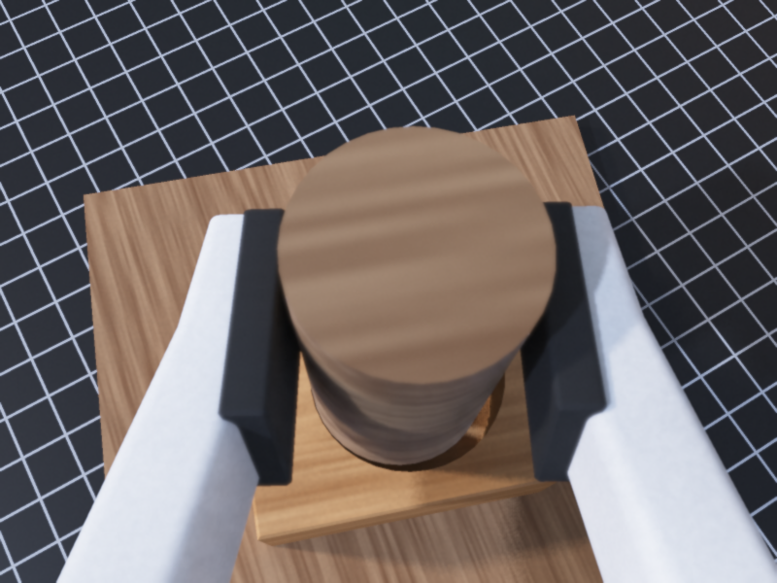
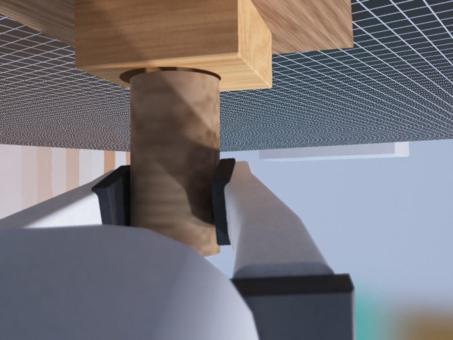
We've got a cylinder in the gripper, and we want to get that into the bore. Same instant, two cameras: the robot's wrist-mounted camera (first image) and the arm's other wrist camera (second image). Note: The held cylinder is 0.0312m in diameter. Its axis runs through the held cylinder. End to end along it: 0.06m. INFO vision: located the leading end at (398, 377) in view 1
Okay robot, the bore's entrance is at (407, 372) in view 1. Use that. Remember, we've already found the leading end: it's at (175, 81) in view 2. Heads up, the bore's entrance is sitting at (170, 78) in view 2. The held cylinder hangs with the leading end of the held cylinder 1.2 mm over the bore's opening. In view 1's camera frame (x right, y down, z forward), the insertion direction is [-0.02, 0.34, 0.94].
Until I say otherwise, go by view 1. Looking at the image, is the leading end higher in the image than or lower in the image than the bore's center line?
Lower
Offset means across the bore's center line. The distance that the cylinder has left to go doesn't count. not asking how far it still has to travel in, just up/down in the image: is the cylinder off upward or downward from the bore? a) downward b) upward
a
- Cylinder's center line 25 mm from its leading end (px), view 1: (403, 337)
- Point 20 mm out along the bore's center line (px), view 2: (171, 134)
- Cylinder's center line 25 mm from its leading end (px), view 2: (175, 152)
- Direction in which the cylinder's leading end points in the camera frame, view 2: [-0.01, -1.00, 0.02]
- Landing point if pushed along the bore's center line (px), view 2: (175, 77)
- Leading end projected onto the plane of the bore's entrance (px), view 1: (397, 379)
